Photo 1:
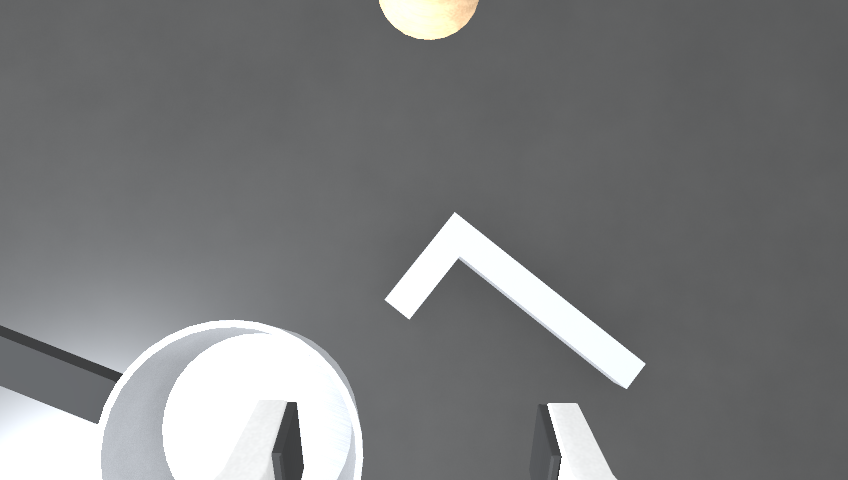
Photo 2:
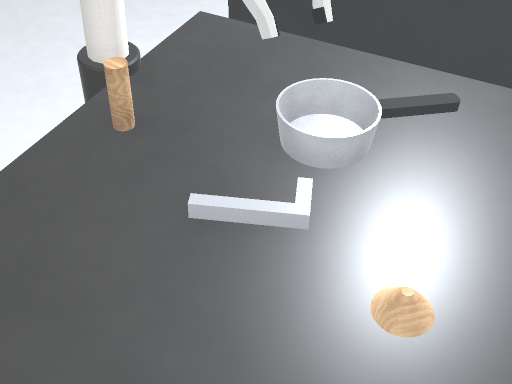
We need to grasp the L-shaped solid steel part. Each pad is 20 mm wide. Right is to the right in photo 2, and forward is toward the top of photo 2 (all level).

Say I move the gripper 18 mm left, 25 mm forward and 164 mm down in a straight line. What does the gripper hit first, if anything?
The pan
